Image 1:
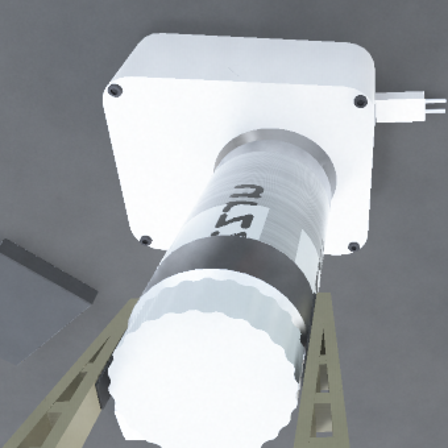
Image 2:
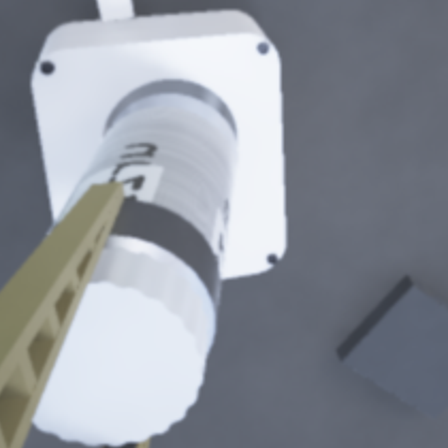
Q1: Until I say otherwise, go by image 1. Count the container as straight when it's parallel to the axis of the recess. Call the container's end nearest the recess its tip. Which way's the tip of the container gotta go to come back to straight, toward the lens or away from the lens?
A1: Toward

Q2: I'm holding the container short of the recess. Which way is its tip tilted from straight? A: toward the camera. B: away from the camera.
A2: B

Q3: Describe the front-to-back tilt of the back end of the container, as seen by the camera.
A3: Leaning toward the camera

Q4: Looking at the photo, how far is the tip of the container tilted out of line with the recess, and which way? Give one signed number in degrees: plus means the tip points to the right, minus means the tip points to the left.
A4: 3°
